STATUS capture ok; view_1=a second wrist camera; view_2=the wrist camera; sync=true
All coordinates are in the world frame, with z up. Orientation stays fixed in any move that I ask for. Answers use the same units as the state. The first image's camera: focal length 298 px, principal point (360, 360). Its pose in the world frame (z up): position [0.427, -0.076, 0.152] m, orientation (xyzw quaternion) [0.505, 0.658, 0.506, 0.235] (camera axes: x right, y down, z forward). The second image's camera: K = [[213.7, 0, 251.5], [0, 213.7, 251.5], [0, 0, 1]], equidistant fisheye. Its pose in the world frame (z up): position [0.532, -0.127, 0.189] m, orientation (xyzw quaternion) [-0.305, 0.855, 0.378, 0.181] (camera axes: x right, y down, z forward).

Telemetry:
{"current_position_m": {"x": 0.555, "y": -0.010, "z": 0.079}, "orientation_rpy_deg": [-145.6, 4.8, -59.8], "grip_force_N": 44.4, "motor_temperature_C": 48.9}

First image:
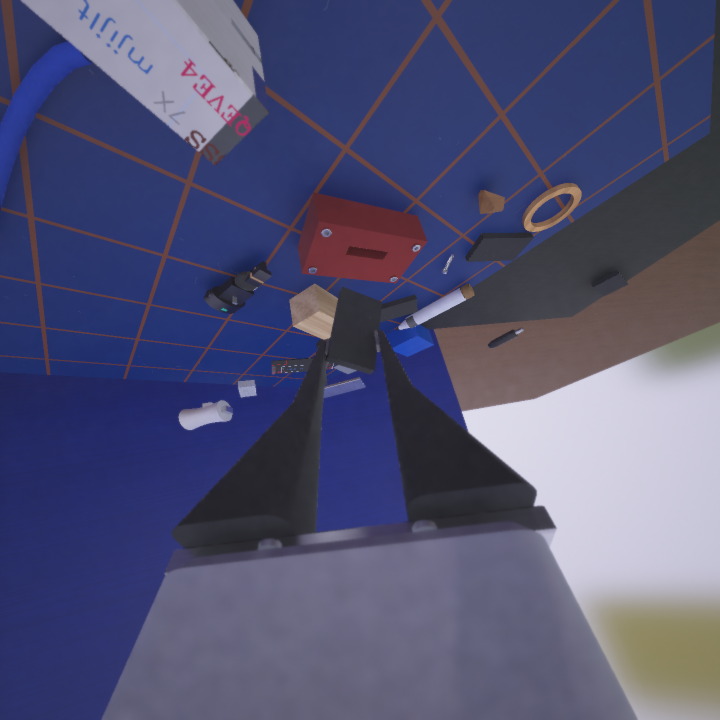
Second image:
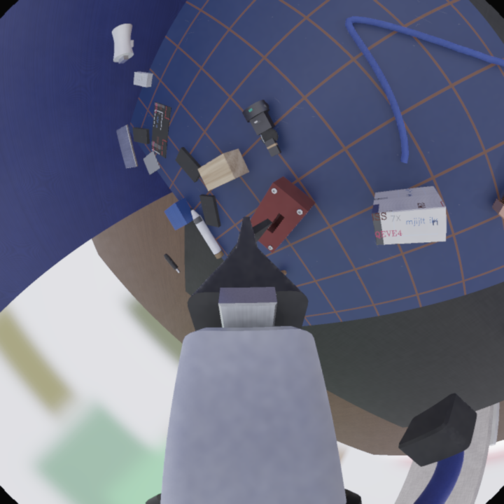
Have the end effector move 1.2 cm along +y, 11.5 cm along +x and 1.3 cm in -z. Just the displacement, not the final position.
{"x": 0.115, "y": 0.012, "z": -0.013}

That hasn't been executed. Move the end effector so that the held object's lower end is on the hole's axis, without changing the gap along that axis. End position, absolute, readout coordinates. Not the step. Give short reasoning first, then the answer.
Now at {"x": 0.555, "y": -0.010, "z": 0.079}
Move by {"x": -0.002, "y": 0.010, "z": 0.000}
x: 0.555 - 0.002 = 0.553
y: -0.010 + 0.010 = 0.000
z: 0.079 + 0.000 = 0.079
Final answer: {"x": 0.553, "y": 0.000, "z": 0.079}
